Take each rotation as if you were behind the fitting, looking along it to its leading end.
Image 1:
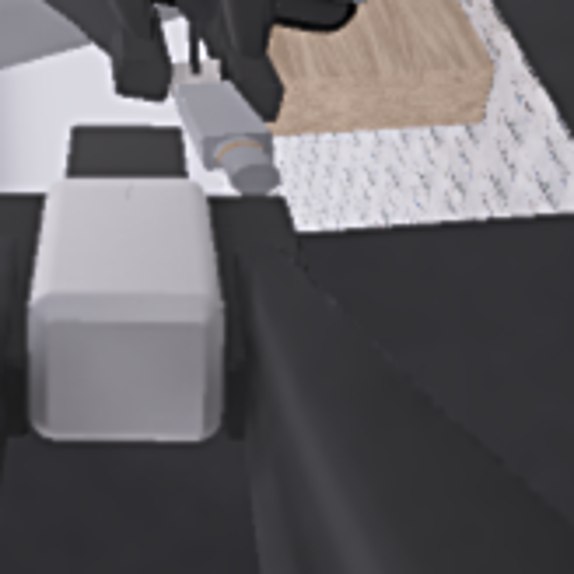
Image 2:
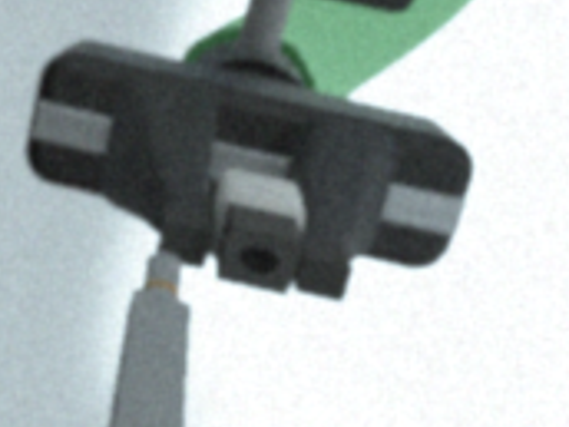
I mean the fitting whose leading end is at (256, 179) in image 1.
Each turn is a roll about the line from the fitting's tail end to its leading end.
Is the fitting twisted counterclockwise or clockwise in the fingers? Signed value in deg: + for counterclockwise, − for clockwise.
-15
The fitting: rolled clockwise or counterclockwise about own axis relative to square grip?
Clockwise
